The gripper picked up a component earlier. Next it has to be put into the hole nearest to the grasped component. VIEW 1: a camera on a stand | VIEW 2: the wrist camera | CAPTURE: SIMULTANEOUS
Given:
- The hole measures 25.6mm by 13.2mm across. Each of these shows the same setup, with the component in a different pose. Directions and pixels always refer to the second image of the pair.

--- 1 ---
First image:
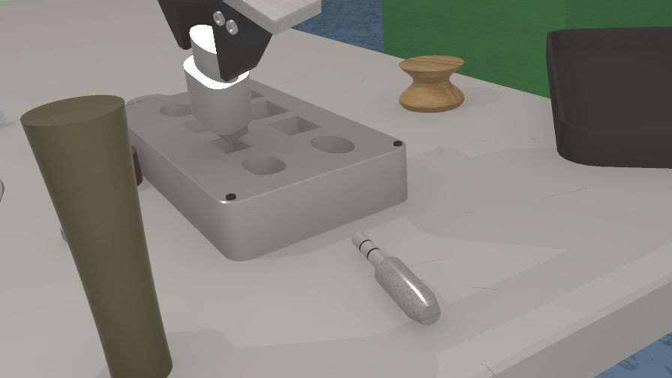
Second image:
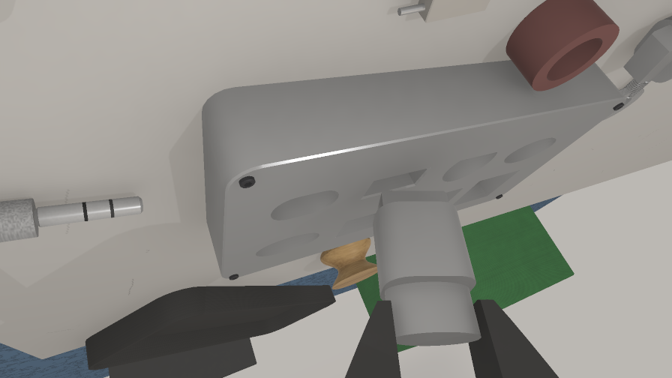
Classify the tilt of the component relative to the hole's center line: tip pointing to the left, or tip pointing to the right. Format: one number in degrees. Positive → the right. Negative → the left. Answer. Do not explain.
+14
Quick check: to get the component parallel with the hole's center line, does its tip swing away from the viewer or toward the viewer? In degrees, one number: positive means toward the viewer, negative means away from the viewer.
+19
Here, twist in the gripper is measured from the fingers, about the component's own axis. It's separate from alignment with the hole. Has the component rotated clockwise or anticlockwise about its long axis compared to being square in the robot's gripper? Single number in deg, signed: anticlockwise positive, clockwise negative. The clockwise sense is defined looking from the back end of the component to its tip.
0
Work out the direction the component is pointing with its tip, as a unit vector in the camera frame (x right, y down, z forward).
[-0.03, -0.80, 0.60]

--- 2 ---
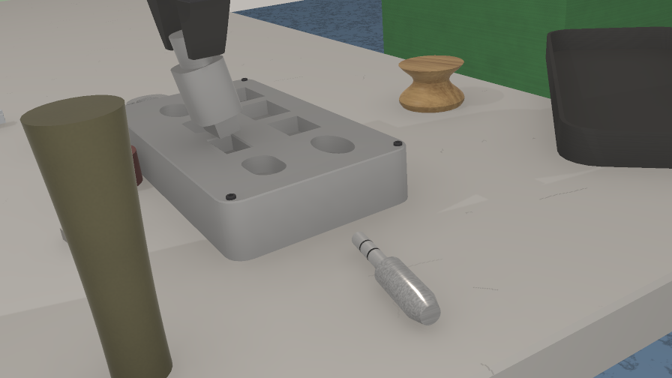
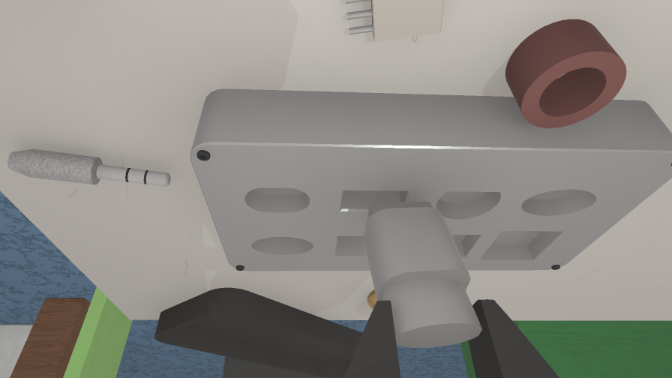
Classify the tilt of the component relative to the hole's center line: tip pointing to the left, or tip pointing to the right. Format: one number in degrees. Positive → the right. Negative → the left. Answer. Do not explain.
-7
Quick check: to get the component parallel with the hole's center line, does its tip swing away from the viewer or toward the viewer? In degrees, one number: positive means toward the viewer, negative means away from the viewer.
+9
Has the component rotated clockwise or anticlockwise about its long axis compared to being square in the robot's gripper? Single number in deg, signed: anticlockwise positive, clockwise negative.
-2
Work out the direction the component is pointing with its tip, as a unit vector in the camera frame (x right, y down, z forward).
[-0.12, -0.67, 0.73]

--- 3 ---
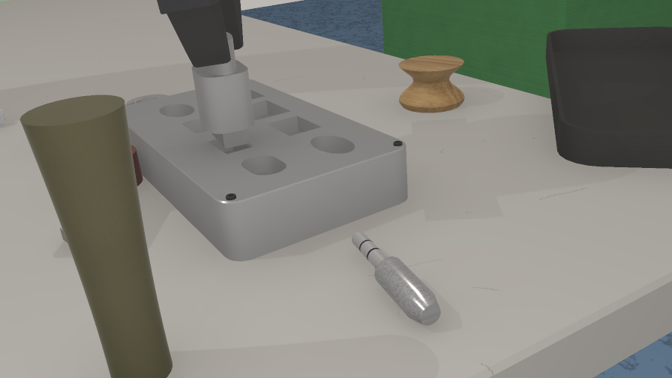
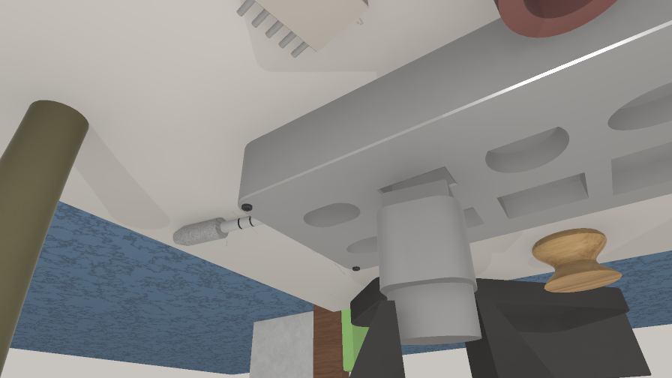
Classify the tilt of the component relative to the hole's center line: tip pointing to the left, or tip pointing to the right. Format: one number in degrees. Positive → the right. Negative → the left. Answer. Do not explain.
+2
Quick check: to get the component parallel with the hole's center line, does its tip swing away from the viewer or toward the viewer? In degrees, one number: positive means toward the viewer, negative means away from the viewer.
-1
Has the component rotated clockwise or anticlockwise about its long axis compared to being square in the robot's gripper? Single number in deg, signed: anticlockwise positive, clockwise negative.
+29
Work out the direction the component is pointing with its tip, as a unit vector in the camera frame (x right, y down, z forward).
[0.01, -0.86, 0.51]
